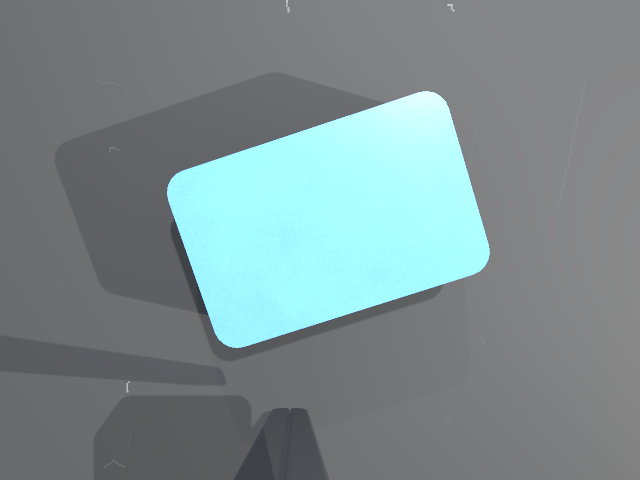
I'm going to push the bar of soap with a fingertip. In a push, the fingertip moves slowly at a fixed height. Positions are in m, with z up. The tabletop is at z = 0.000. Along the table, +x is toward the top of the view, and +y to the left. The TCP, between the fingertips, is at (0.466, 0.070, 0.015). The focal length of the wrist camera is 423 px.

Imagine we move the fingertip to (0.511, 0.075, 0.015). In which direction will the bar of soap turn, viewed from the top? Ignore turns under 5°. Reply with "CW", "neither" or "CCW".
CW

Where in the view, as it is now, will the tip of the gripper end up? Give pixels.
(273, 270)

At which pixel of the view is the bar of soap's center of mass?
(328, 221)

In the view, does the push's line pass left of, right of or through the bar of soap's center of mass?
Left of it
